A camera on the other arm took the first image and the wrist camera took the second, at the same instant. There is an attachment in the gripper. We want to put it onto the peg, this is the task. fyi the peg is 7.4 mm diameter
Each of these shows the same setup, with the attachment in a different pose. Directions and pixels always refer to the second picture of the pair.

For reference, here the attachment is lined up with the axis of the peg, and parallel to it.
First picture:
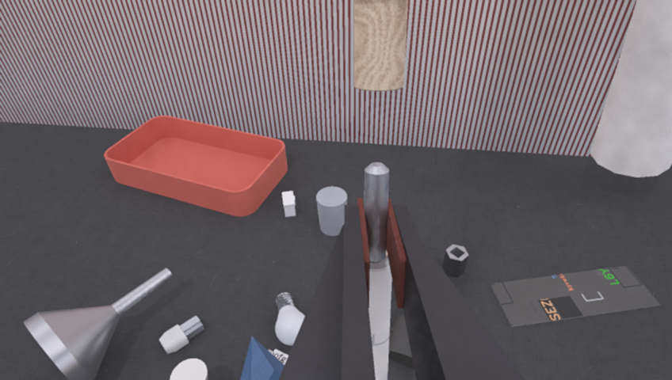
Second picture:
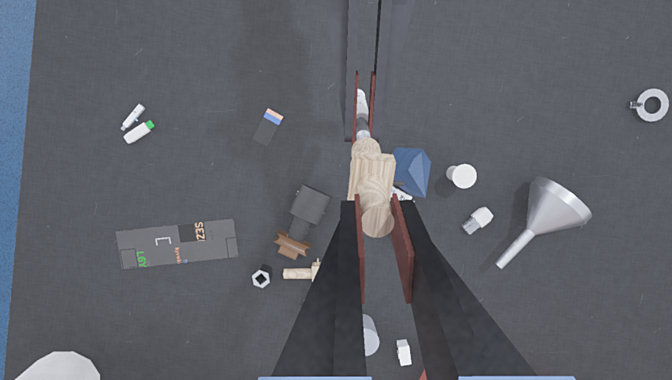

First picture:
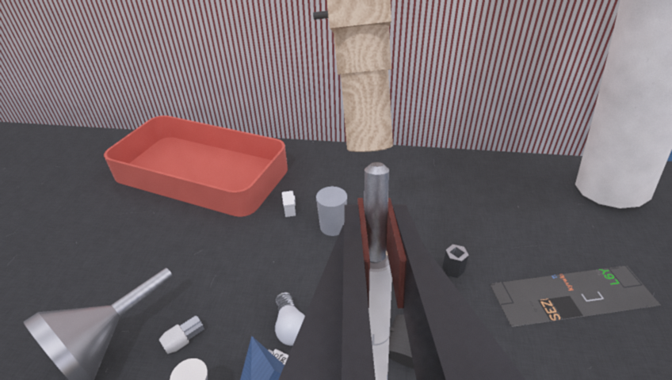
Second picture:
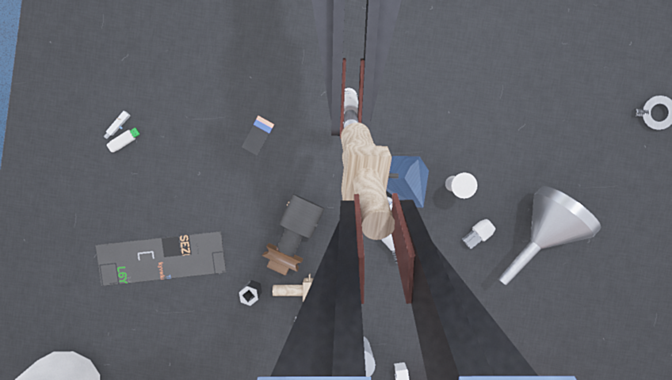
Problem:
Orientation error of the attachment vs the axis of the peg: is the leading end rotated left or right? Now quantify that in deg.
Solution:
Left, 4 degrees
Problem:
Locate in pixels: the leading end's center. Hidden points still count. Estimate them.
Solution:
[355, 136]
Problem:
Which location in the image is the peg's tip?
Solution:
[351, 127]

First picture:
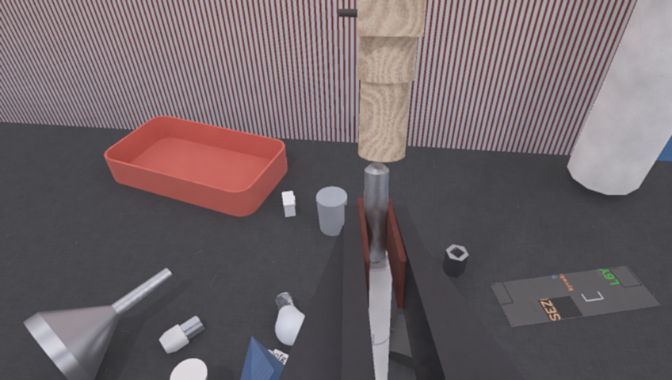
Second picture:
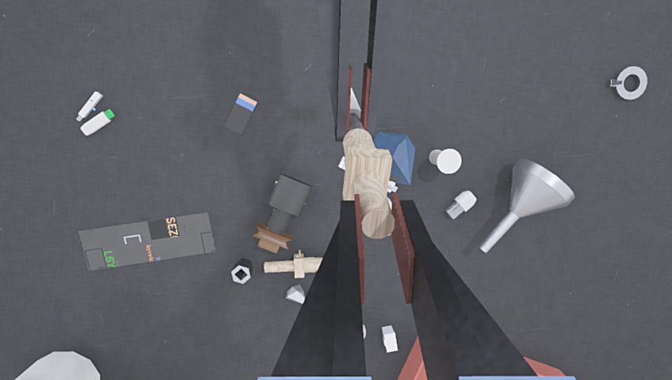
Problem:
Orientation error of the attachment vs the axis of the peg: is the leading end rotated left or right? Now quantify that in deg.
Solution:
Right, 1 degree
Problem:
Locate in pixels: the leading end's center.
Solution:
[357, 142]
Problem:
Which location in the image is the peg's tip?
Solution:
[359, 139]
